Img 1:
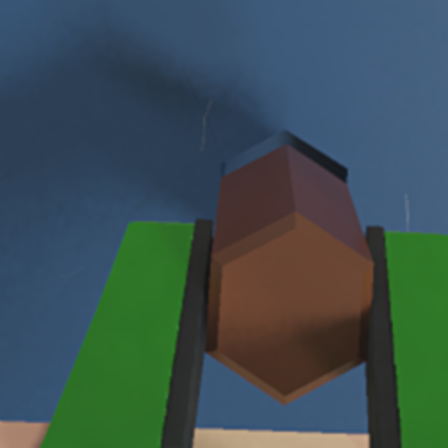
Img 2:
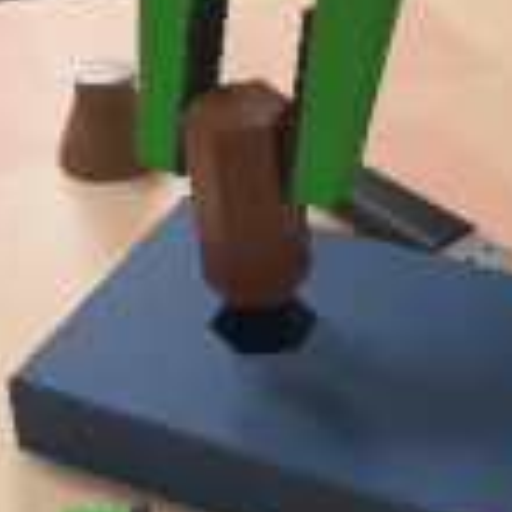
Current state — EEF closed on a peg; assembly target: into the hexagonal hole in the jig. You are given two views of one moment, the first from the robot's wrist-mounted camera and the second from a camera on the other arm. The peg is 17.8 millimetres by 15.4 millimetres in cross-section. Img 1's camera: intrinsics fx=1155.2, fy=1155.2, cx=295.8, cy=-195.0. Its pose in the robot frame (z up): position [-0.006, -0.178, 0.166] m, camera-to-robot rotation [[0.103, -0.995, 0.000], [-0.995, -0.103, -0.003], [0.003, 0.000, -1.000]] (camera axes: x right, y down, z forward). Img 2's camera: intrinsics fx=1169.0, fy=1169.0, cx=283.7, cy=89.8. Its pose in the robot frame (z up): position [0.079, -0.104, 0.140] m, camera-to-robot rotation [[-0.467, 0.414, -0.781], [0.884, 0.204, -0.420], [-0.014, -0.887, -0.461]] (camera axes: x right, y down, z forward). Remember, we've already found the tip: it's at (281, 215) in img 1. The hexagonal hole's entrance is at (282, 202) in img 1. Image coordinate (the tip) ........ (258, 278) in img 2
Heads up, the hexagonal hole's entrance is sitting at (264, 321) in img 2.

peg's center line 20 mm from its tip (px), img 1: (286, 266)
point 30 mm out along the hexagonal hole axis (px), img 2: (259, 168)
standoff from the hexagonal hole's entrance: 10.1 mm
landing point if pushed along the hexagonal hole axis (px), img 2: (260, 327)
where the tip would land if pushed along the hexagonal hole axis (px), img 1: (282, 188)
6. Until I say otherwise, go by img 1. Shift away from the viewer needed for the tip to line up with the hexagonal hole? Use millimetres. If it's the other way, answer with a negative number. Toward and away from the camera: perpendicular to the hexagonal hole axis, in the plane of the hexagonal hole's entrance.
1.9
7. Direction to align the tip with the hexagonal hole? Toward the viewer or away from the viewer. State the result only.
away
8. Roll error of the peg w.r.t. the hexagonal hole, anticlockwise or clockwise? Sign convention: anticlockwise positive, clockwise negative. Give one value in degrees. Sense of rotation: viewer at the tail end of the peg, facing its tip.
-1
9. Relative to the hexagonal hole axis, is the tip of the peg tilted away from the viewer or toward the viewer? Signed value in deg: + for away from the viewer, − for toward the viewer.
5
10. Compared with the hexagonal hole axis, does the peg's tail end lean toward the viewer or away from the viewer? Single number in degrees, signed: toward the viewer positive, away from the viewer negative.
5
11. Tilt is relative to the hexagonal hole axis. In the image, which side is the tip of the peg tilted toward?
Left
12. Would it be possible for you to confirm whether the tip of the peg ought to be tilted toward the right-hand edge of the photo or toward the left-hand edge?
It ought to be tilted toward the right-hand edge.
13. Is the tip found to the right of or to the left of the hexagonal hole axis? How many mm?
left, 0.1 mm
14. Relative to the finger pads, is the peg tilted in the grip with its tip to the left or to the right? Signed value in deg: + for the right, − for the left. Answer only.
-2
